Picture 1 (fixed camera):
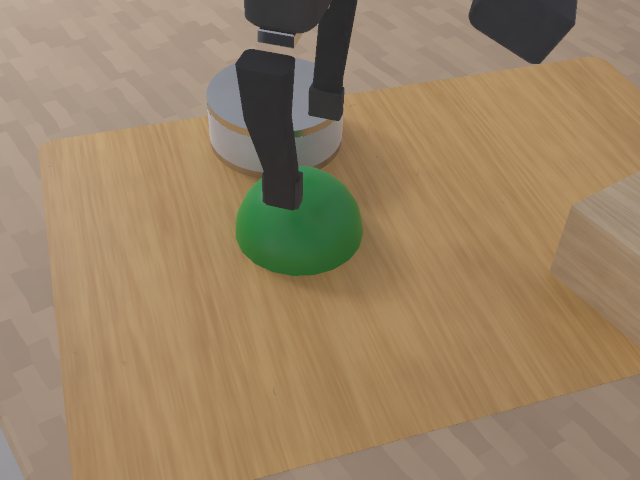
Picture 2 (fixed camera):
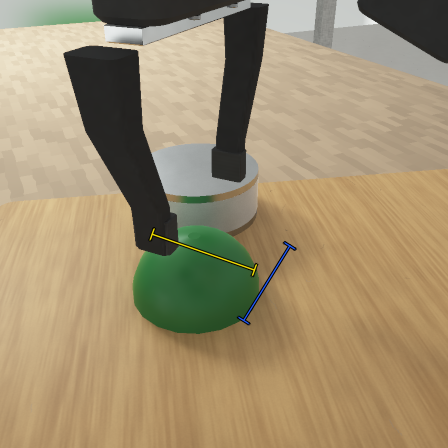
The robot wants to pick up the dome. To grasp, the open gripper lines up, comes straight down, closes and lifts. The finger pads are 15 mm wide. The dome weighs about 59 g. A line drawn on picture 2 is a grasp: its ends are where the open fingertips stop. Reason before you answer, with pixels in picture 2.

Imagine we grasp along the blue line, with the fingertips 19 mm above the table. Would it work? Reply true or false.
Open fingertips: [243, 320] and [289, 245]
Way in: clear.
Between the pads: nothing. They close 5 mm to the side of it.
Answer: false
